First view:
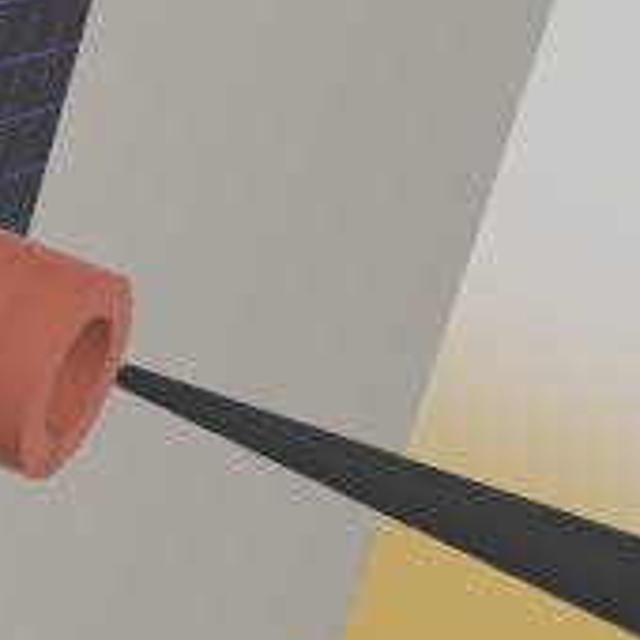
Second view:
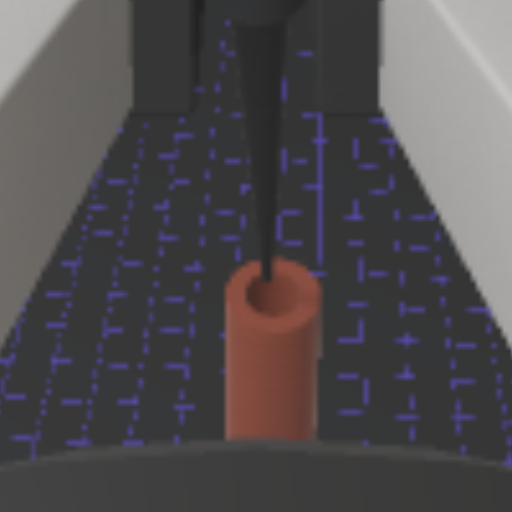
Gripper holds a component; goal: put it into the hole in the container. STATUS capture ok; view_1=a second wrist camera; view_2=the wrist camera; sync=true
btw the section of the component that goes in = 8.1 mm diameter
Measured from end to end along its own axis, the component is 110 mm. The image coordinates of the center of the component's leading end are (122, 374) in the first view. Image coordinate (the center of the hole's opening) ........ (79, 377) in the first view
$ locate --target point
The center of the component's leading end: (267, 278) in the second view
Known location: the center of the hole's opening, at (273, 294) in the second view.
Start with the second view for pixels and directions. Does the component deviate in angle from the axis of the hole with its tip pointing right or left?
Right

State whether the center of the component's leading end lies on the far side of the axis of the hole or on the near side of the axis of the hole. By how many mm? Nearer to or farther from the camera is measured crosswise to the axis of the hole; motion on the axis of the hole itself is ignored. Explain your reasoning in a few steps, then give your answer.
The second view: tip at (267, 278), hole at (273, 294)
The first view: tip at (122, 374), hole at (79, 377)
Let g be the gap along the axis, d the offset away from the second view's camera, and s the offset to the right in the second view
s ≈ -1.0 mm
In the second view it looks 2.1 mm out along the axis: 0.71 g + 0.71 d = 2.1
In the first view it looks 2.3 mm out along the axis: 0.96 g + 0.27 d + 0.12 s = 2.3
Solving: g = 2.3 mm, d = 0.6 mm
So: Far side, 0.6 mm

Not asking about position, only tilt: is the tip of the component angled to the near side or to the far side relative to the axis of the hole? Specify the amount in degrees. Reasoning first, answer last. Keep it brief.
If it were straight, the component would be seen about 45° from end-on
It's seen about 38° from end-on
Its tail end leans 45 - 38 = 7° to the near side, so its tip points to the far side
So: Far side, 7°
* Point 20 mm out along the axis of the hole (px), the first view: (376, 489)
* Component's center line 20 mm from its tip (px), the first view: (405, 490)
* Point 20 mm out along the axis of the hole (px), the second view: (275, 187)
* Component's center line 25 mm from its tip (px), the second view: (263, 159)
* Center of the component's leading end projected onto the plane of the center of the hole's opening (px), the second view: (267, 290)
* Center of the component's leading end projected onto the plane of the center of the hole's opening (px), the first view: (86, 361)

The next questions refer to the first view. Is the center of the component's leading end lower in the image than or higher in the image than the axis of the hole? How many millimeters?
Higher, 1.1 mm

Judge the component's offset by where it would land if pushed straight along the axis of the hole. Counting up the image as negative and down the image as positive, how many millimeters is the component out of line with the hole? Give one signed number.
-1.1 mm
